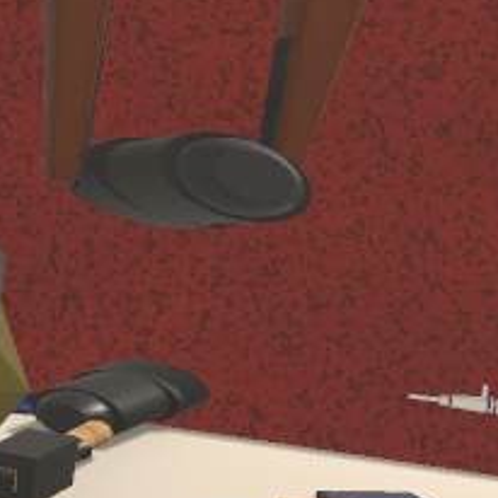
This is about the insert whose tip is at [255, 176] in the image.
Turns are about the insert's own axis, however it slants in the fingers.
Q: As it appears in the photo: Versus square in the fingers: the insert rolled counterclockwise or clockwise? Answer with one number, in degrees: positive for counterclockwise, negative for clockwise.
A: -5
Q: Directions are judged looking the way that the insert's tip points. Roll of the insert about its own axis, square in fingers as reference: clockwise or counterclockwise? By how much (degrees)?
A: counterclockwise, 5°
